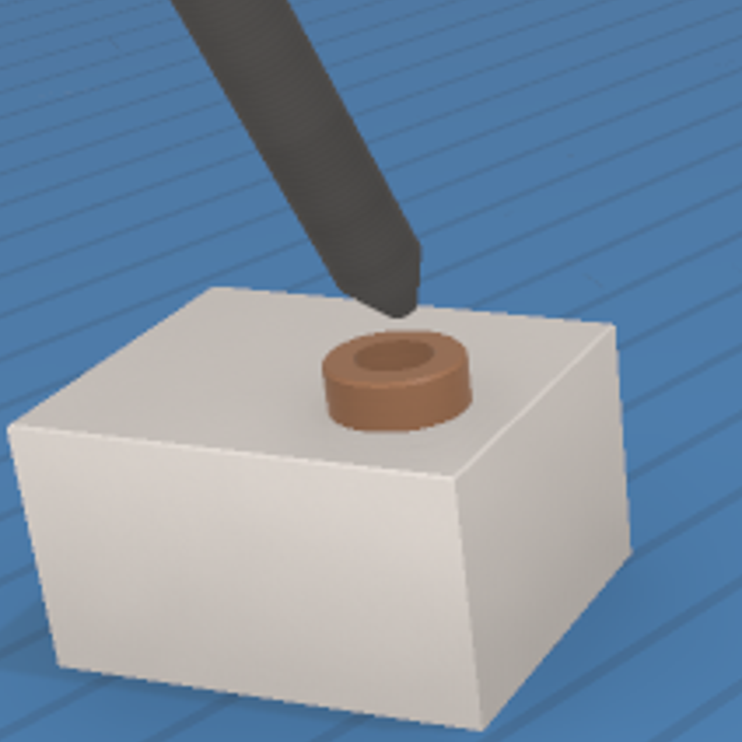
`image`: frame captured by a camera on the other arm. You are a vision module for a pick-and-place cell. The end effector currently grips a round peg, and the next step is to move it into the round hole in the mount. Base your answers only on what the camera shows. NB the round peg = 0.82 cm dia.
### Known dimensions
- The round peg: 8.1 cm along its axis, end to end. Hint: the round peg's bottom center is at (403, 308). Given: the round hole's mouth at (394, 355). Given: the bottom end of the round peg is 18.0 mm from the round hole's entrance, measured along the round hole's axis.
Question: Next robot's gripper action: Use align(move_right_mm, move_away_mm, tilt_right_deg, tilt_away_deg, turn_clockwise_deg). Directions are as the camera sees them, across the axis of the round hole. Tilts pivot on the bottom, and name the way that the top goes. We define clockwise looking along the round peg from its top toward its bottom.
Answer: align(-1.4, 34.5, 20, 13, 0)
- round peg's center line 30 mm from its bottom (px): (243, 24)
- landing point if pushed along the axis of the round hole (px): (425, 490)
